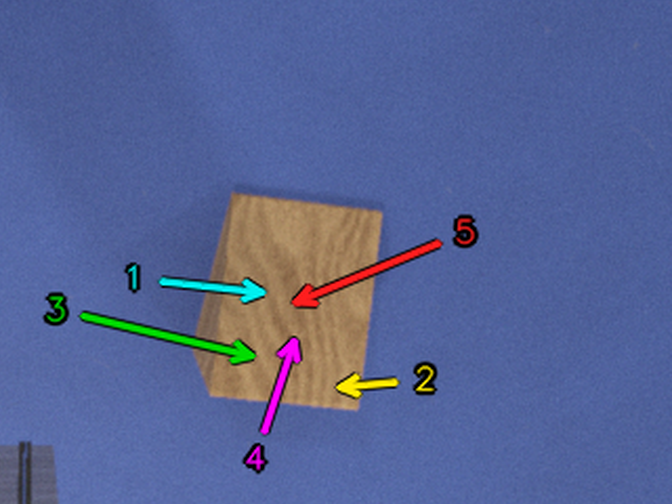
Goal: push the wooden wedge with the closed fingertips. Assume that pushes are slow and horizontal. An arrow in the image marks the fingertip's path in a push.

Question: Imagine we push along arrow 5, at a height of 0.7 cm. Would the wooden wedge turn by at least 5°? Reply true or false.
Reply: true
